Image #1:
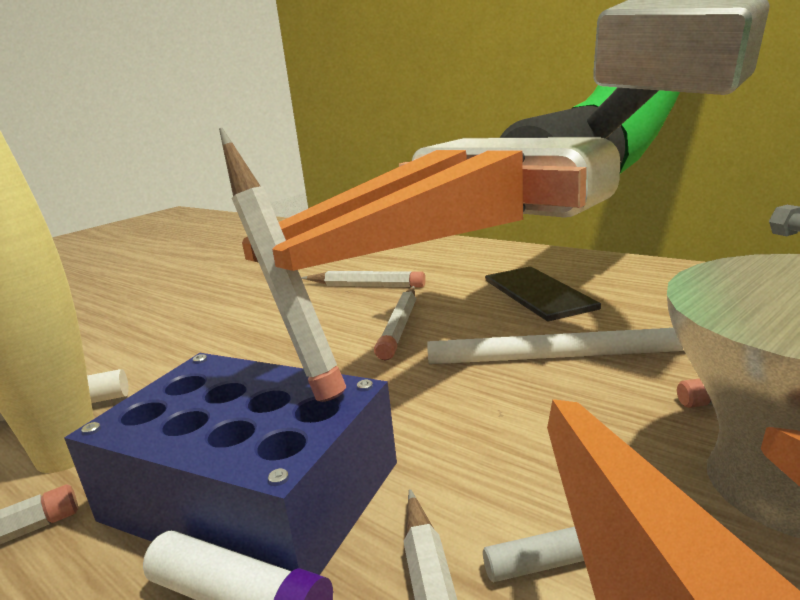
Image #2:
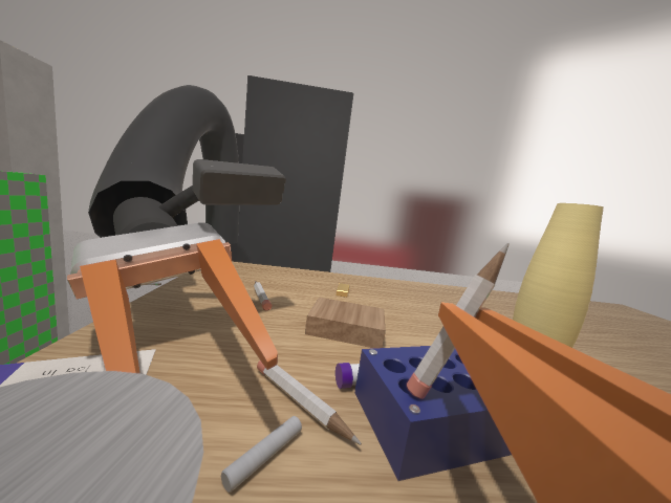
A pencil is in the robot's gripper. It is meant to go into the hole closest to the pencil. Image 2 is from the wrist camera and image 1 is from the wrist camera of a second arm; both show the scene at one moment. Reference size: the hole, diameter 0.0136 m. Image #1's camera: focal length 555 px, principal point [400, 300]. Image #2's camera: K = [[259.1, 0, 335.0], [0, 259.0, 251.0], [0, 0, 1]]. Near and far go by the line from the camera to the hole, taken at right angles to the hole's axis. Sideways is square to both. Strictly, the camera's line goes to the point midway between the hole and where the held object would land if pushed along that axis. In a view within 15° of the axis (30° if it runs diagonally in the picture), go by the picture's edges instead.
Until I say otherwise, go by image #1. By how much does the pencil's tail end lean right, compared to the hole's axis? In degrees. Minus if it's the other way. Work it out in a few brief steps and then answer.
Bottom at [332, 395]
50 mm back along its center line: [270, 246]
If it were straight, that would be at [307, 242]
The difference has a component of 38.7 px left
At about 3.49 px/mm, that's 38.7 / 3.49 = 11.1 mm
Its tail end leans asin(11.1 / 50) = 13° that way, so its bottom points right
So: -13
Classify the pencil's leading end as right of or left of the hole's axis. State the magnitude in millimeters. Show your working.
Bottom at [332, 395], hole at [316, 408]
Gap along the axis ≈ 1.6 mm
Pushed straight in, it lands at [332, 399]
Its miss has a component of 17.6 px right
Scale that way ≈ 3.26 px/mm
Offset = 17.6 / 3.26 = 5.4 mm
So: right, 5.4 mm
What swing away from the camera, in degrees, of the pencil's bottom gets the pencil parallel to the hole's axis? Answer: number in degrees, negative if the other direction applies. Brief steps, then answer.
If it were straight, the pencil would be seen about 60° from end-on
It's seen about 76° from end-on
Its tail end leans 76 - 60 = 16° farther from the camera, so its bottom points closer to the camera
So: 16
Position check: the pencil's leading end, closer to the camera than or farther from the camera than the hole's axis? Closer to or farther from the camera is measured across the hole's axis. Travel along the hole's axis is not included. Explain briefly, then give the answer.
Image #1: bottom at [332, 395], hole at [316, 408]
Image #2: bottom at [414, 391], hole at [411, 386]
Let g be the gap along the axis, d the offset away from image #1's camera, and s the offset to the right in image #1
s ≈ 5.4 mm
In image #1 it looks 3.0 mm out along the axis: 0.86 g + 0.52 d - 0.01 s = 3.0
In image #2 it looks 2.0 mm across the axis (right is positive): 0.97 d - 0.23 s = 2.0
Solving: g = 1.5 mm, d = 3.3 mm
So: farther
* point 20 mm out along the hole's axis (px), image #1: [306, 350]
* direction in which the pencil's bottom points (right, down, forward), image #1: [0.36, 0.92, 0.14]
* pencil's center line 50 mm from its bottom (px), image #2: [466, 309]
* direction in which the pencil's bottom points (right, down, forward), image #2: [-0.46, 0.88, 0.14]
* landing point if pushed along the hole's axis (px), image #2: [414, 394]
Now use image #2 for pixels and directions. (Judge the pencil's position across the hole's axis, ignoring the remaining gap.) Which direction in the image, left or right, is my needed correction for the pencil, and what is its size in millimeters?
Left, 2.1 mm
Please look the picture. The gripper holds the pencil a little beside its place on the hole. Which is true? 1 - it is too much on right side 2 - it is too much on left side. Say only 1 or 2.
1
